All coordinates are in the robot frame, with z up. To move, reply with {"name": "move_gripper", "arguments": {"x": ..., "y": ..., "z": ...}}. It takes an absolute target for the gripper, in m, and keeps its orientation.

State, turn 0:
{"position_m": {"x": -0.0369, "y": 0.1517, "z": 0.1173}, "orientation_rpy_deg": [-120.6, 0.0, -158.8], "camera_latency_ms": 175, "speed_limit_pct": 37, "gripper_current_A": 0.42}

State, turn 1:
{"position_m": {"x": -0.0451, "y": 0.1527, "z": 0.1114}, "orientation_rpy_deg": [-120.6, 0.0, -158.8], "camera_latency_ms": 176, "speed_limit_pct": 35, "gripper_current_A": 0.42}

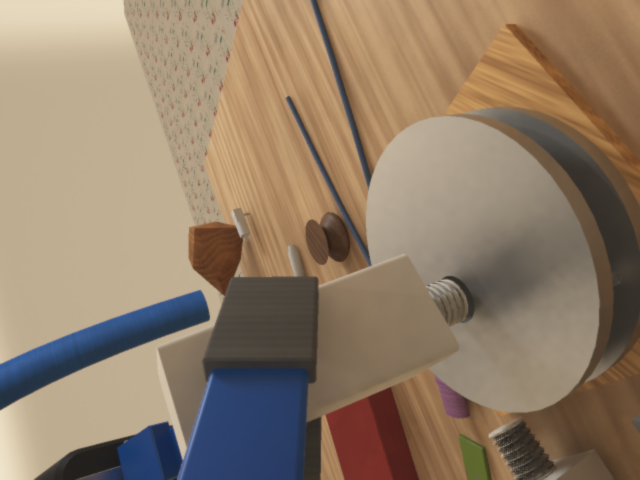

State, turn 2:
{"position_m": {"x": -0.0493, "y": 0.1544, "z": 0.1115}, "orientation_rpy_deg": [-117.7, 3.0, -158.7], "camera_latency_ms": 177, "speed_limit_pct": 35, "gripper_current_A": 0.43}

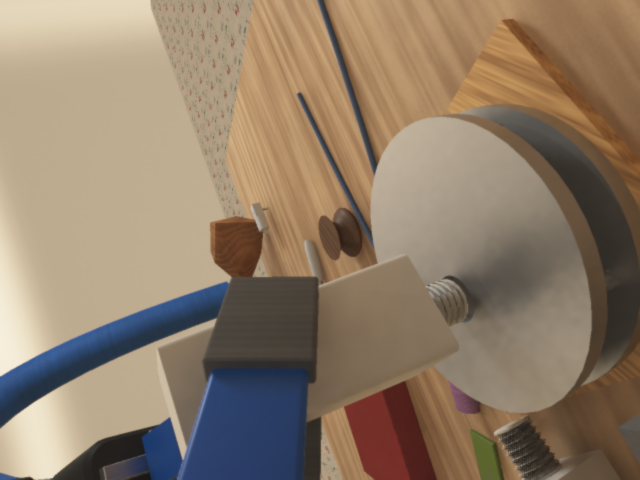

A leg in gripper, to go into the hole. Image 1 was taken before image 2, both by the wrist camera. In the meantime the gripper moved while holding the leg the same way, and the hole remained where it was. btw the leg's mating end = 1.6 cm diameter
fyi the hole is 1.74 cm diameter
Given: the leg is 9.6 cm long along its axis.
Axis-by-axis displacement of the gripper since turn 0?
{"x": -0.0124, "y": 0.0027, "z": -0.0058}
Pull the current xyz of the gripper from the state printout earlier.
{"x": -0.0493, "y": 0.1544, "z": 0.1115}
